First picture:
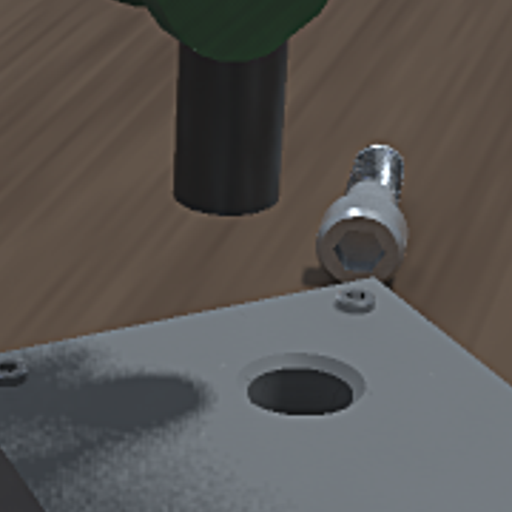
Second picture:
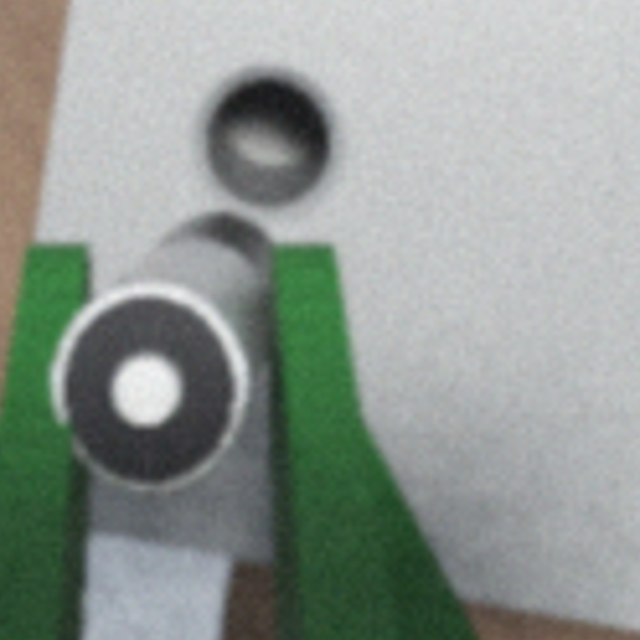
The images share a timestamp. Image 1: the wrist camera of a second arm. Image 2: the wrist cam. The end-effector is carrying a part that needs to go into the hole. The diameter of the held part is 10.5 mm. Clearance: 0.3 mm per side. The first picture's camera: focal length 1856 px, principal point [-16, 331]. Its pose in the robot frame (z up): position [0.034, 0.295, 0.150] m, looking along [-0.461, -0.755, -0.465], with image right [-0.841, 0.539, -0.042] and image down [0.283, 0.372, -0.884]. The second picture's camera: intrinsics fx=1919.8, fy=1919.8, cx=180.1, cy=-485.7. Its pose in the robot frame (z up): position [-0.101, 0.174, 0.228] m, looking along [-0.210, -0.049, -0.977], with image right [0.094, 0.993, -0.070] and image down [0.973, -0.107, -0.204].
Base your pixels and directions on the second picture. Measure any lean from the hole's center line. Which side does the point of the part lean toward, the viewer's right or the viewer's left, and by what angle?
The viewer's right, 2°

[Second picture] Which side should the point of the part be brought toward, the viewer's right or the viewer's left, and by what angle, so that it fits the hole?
The viewer's left, 2°

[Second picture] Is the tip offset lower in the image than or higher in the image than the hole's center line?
Lower

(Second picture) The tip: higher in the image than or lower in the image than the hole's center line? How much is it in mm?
Lower, 8 mm

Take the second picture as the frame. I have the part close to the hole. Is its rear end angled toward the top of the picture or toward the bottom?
Top

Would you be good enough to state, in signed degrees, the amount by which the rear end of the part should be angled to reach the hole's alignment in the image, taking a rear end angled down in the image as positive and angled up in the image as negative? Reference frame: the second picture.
+3°
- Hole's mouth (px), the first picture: [300, 383]
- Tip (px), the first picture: [225, 199]
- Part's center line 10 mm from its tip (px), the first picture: [230, 102]
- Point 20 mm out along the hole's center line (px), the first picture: [307, 208]
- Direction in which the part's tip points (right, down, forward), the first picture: [0.01, 0.91, 0.41]
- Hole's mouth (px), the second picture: [267, 144]
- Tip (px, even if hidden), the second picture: [219, 284]
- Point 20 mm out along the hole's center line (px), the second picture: [261, 174]
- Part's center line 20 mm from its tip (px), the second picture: [193, 323]
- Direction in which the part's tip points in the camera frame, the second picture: [0.11, 0.26, 0.96]
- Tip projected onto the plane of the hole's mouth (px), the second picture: [232, 237]
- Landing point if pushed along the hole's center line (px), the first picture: [221, 389]

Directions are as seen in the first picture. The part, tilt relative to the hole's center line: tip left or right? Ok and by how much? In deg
Left, 2°
